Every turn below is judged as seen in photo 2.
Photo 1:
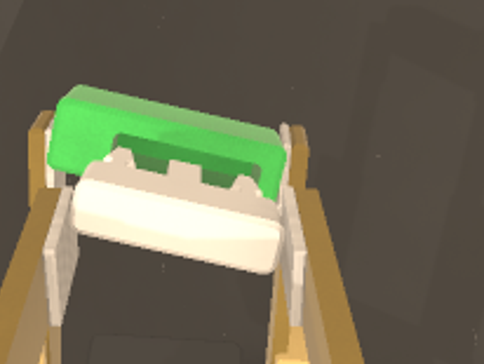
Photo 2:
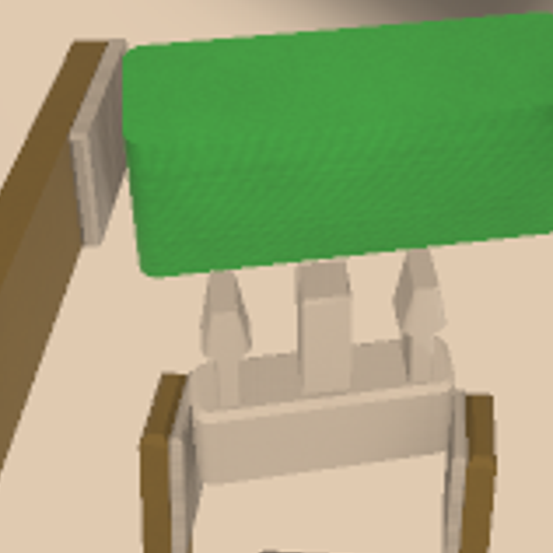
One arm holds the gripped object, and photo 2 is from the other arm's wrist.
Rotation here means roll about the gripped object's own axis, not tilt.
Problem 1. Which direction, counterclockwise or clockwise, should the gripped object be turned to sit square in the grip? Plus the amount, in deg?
Clockwise, 13°
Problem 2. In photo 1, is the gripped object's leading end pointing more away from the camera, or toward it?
Away
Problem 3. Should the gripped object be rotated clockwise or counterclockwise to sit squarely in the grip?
Clockwise
